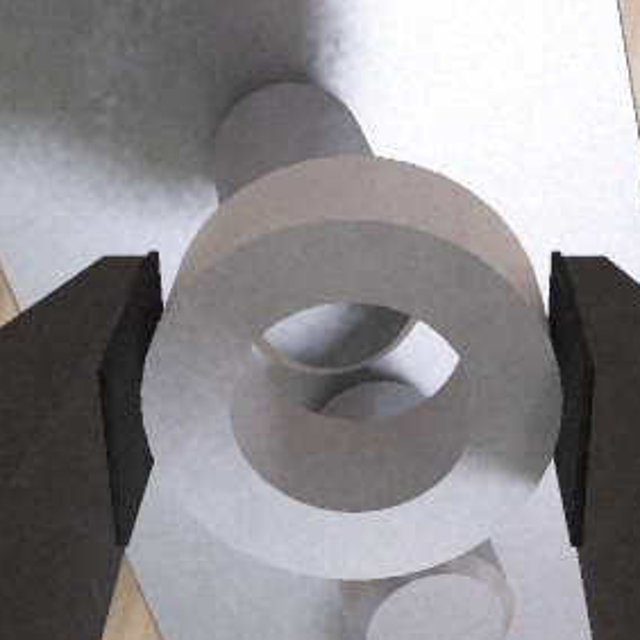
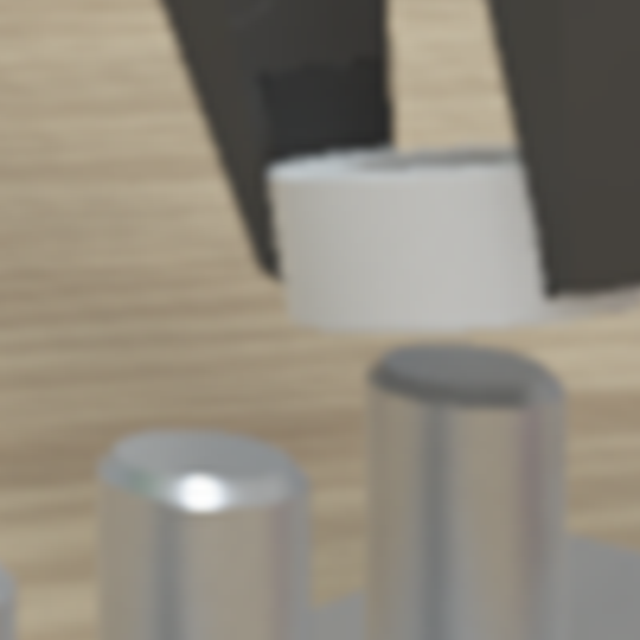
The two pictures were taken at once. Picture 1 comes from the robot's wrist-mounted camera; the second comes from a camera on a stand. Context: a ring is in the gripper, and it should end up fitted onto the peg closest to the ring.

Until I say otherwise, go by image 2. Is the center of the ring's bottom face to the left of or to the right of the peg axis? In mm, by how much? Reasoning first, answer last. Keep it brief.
Leading end at (468, 311), peg at (464, 364)
Gap along the axis ≈ 4.4 mm
Pushed straight on, it lands at (468, 368)
Its miss has a component of 4.1 px to the right
Scale that way ≈ 13.11 px/mm
Offset = 4.1 / 13.11 = 0.3 mm
=> 0.3 mm right
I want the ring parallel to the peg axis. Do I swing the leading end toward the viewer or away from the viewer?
away
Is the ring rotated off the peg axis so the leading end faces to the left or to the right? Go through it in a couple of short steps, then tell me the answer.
Leading end at (468, 311)
10 mm back along its center line: (450, 180)
If it were straight, that would be at (468, 183)
The difference has a component of 17.4 px to the left
At about 13.06 px/mm, that's 17.4 / 13.06 = 1.3 mm
Its back end leans asin(1.3 / 10) = 7° that way, so its leading end points to the right
=> right
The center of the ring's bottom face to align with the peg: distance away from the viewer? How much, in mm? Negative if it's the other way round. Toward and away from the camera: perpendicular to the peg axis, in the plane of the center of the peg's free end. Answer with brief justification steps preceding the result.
Image 2: leading end at (468, 311), peg at (464, 364)
Image 1: leading end at (357, 328), peg at (336, 296)
Let g be the gap along the axis, d the offset away from image 2's camera, and s the offset to the right in image 2
s ≈ 0.3 mm
In image 2 it looks 4.0 mm out along the axis: 0.97 g + 0.26 d = 4.0
In image 1 it looks 2.7 mm out along the axis: 0.48 g - 0.76 d - 0.44 s = 2.7
Solving: g = 4.4 mm, d = -1.0 mm
=> 1.0
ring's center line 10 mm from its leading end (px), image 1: (352, 399)
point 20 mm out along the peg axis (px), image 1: (383, 440)
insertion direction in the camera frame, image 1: [-0.20, -0.40, 0.90]
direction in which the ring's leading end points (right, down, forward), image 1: [0.00, -0.40, 0.92]
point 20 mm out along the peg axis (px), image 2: (463, 109)
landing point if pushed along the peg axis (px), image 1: (347, 300)
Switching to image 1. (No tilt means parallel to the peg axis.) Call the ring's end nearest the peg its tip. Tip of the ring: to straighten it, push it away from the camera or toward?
Toward
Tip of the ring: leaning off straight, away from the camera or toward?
Away
